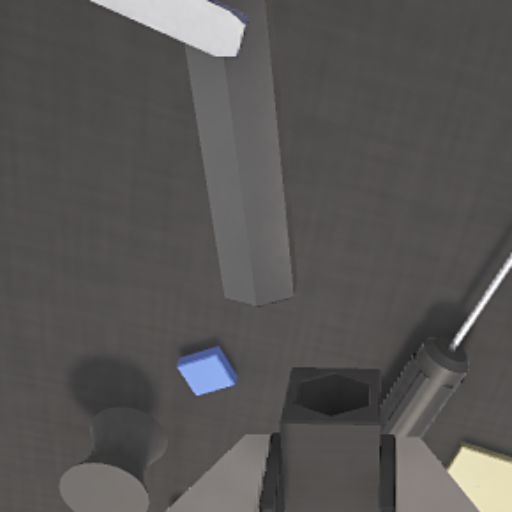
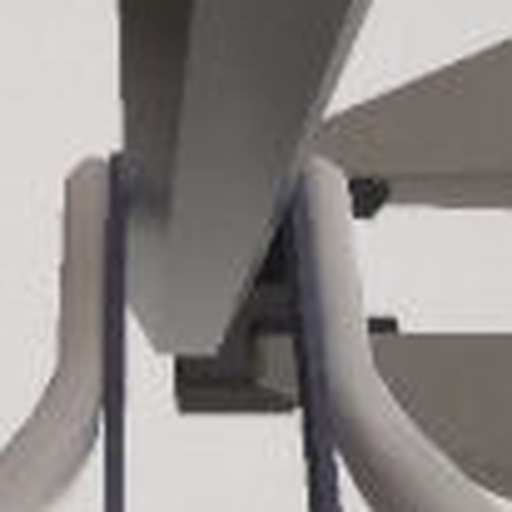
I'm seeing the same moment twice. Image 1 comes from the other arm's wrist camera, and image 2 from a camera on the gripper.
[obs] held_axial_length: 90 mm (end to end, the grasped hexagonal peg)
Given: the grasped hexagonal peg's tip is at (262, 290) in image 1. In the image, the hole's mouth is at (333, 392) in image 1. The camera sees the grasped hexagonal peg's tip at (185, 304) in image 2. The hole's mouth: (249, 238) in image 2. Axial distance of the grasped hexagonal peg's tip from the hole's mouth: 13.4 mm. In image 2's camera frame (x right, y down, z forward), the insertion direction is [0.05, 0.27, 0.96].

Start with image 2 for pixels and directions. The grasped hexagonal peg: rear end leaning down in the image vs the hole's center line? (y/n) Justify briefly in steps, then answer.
Tip at (185, 304)
50 mm back along its center line: (217, 141)
If it were straight, that would be at (174, 112)
The difference has a component of 29.0 px down in the image
At about 15.0 px/mm, that's 29.0 / 15.0 = 1.9 mm
Its rear end leans asin(1.9 / 50) = 2° that way, so its tip points up in the image
=> yes
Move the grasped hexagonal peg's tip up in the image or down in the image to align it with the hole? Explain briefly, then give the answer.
Tip at (185, 304), hole at (249, 238)
Gap along the axis ≈ 13.4 mm
Pushed straight in, it lands at (186, 333)
Its miss has a component of 94.6 px down in the image
Scale that way ≈ 8.62 px/mm
Offset = 94.6 / 8.62 = 11.0 mm
=> up
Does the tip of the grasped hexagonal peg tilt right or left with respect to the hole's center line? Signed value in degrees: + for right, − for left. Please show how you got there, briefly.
Tip at (185, 304)
50 mm back along its center line: (217, 141)
If it were straight, that would be at (174, 112)
The difference has a component of 42.1 px right
At about 16.1 px/mm, that's 42.1 / 16.1 = 2.6 mm
Its rear end leans asin(2.6 / 50) = 3° that way, so its tip points left
=> -3
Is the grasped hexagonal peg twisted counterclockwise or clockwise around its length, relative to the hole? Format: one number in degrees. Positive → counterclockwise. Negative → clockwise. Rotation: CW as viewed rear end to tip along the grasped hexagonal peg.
0
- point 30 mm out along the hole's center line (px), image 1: (329, 198)
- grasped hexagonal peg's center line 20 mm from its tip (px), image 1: (245, 157)
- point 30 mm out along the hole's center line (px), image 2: (261, 141)
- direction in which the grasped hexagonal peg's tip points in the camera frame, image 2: [0.00, 0.24, 0.97]
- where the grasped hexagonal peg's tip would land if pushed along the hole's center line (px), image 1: (268, 368)
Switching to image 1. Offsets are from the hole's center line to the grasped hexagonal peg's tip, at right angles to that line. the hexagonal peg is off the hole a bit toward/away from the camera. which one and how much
away, 8.5 mm
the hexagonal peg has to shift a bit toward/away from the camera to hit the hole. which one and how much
toward, 8.5 mm
